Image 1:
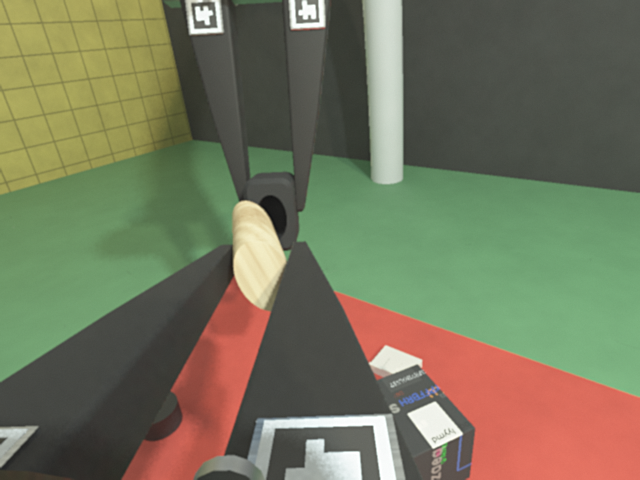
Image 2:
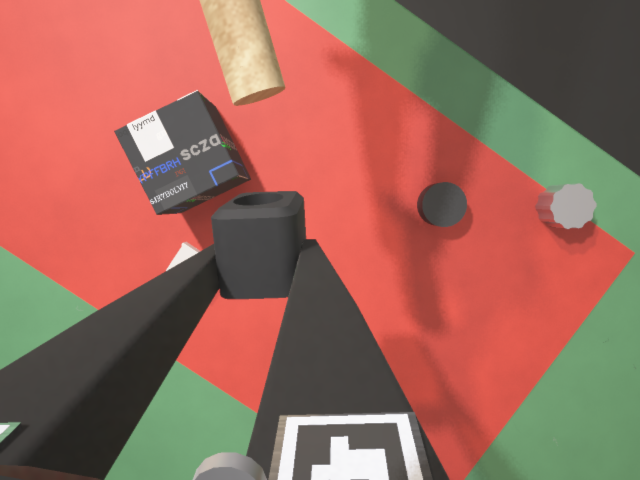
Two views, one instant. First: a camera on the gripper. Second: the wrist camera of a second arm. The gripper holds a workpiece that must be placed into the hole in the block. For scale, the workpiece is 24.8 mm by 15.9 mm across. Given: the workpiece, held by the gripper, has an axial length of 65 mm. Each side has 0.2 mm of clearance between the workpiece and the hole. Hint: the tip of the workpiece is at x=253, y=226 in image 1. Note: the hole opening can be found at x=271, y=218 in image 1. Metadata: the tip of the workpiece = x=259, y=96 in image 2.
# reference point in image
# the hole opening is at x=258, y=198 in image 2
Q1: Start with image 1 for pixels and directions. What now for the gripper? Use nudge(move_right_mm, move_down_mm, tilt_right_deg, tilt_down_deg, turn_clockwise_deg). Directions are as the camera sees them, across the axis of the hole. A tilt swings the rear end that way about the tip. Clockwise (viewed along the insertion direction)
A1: nudge(3.8, 4.2, -13, 1, 23)
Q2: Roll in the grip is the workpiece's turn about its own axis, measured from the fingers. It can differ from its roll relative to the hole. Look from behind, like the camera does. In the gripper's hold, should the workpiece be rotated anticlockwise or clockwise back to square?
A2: It should be rotated clockwise by 23 degrees.
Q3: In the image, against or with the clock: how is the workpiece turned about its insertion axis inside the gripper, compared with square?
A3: against the clock
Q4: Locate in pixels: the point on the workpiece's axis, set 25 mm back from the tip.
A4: x=256, y=241
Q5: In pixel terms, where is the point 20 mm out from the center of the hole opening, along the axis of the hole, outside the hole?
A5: x=266, y=228
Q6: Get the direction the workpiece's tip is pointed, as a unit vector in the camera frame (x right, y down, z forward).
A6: [-0.22, -0.27, 0.94]
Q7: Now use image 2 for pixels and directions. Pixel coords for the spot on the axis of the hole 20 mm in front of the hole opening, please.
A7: x=253, y=137
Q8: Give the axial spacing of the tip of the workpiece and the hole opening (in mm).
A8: 32
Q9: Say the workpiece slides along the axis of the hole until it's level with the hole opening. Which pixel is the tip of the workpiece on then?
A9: x=267, y=200
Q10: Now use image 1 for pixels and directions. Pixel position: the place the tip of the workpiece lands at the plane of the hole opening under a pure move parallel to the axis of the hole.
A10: x=264, y=210
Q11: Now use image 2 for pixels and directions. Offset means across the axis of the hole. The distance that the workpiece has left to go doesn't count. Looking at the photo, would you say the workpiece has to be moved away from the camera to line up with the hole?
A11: Yes
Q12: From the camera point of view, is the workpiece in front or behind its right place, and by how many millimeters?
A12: In front, 5 mm
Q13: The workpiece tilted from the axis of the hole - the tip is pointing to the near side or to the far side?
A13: Near side
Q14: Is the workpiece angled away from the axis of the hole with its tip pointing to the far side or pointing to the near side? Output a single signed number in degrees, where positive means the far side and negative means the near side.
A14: -2
